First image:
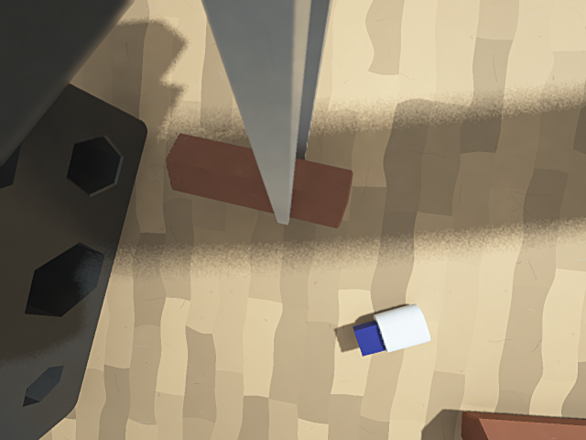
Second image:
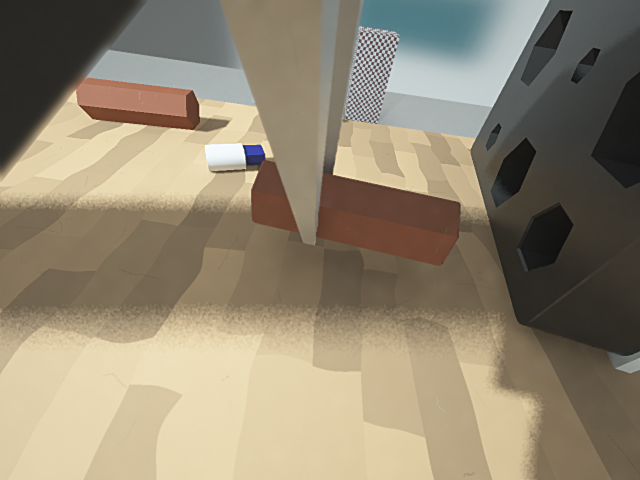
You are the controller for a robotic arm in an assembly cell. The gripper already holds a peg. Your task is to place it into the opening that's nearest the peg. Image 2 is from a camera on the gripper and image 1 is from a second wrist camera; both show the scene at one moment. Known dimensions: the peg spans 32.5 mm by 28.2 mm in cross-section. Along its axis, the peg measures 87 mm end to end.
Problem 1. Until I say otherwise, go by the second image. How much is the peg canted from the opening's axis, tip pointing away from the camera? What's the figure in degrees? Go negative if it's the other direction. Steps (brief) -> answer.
If it were straight, the peg would be seen about 74° from end-on
It's seen about 70° from end-on
Its back end leans 74 - 70 = 4° towards the camera, so its tip points away from the camera
Final answer: 4
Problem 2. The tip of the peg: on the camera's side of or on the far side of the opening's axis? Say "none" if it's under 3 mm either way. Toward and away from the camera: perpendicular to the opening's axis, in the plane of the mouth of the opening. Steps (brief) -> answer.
The second image: tip at (445, 233), opening at (541, 238)
The first image: tip at (182, 163), opening at (98, 166)
Let g be the gap along the axis, d the offset away from the second image's camera, and s the offset downward in the second image
s ≈ 9.3 mm
In the second image it looks 32.4 mm out along the axis: 0.86 g + 0.5 d - 0.02 s = 32.4
In the first image it looks -15.9 mm across the axis (down is positive): 0.77 d - 0.64 s = -15.9
Solving: g = 45.4 mm, d = -12.9 mm
Final answer: Camera's side
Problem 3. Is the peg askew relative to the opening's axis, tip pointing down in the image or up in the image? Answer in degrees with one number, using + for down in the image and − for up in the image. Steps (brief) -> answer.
Tip at (445, 233)
50 mm back along its center line: (338, 209)
If it were straight, that would be at (340, 204)
The difference has a component of 4.7 px down in the image
At about 2.13 px/mm, that's 4.7 / 2.13 = 2.2 mm
Its back end leans asin(2.2 / 50) = 3° that way, so its tip points up in the image
Final answer: -3
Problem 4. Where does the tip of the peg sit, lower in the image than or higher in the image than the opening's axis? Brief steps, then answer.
Tip at (445, 233), opening at (541, 238)
Gap along the axis ≈ 45.2 mm
Pushed straight in, it lands at (551, 262)
Its miss has a component of 21.2 px down in the image
Scale that way ≈ 2.29 px/mm
Offset = 21.2 / 2.29 = 9.3 mm
Final answer: Lower
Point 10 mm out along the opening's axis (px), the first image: (114, 171)
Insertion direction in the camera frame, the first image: [-0.95, -0.31, 0.06]
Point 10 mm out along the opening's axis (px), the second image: (519, 232)
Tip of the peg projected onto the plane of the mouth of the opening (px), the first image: (106, 138)
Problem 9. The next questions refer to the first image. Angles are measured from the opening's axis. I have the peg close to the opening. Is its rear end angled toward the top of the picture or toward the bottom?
Top
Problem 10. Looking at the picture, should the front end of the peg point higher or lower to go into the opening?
higher
